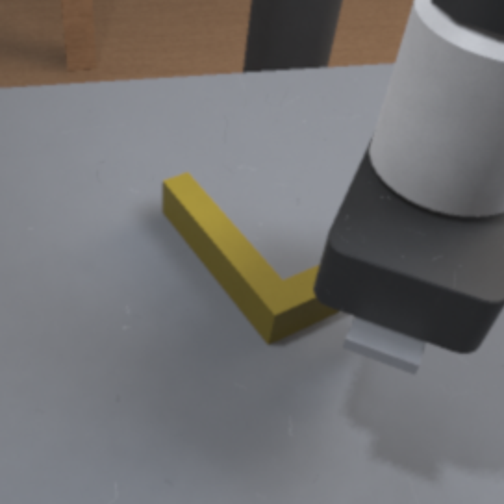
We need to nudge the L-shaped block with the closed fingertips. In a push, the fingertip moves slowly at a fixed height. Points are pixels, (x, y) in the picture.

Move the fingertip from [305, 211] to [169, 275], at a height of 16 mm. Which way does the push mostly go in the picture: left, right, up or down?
left

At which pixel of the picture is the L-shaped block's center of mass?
[242, 261]

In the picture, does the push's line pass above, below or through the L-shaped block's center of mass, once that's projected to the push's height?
Above it

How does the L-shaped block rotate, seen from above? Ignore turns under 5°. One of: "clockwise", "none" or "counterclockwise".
counterclockwise
